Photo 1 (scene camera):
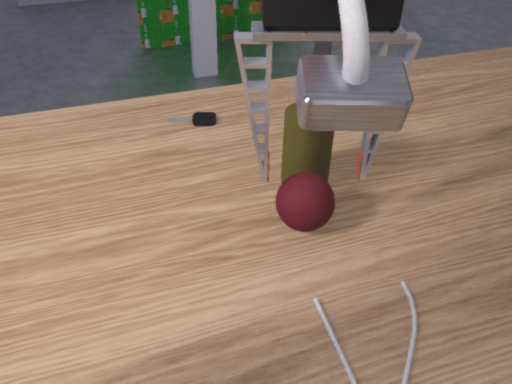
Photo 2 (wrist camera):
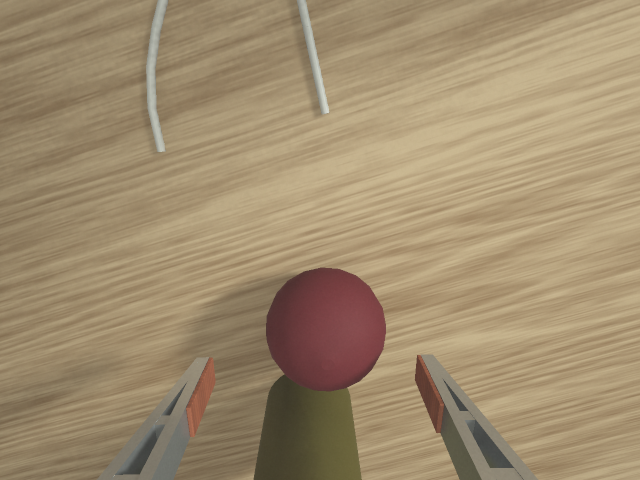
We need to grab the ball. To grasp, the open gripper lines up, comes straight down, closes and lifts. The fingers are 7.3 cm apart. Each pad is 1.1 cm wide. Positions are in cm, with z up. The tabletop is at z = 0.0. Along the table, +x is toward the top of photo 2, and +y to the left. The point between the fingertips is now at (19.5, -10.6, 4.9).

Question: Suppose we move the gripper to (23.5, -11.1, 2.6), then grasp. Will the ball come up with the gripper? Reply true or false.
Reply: false

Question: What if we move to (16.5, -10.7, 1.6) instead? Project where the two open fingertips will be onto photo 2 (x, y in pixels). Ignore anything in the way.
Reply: (240, 377) and (392, 375)

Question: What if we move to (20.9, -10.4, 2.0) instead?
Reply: (226, 296) and (394, 294)

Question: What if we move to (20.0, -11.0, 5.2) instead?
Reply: (224, 363) and (431, 360)

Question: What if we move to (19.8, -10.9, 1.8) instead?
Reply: (239, 316) and (403, 315)

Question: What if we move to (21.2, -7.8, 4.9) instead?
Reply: (129, 329) and (340, 326)

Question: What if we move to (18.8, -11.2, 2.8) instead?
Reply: (243, 349) and (413, 347)
